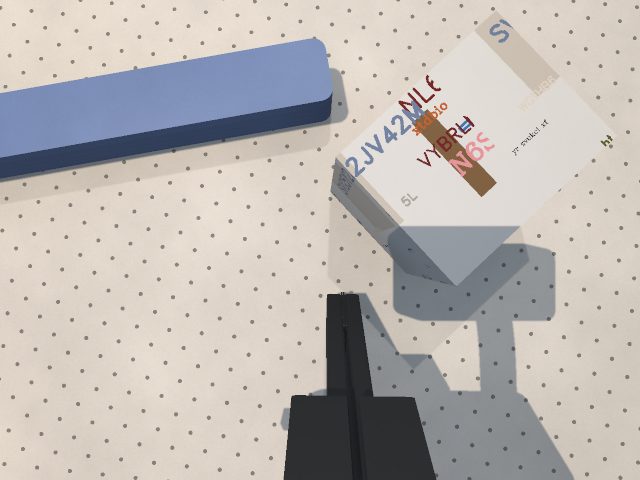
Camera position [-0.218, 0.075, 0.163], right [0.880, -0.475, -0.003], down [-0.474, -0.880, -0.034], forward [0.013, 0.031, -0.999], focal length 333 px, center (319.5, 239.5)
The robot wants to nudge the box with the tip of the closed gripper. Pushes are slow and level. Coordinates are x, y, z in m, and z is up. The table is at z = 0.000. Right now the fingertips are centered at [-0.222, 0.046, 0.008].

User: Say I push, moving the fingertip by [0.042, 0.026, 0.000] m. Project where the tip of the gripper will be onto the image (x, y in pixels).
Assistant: [394, 217]

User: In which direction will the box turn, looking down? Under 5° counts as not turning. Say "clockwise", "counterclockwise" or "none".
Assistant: none
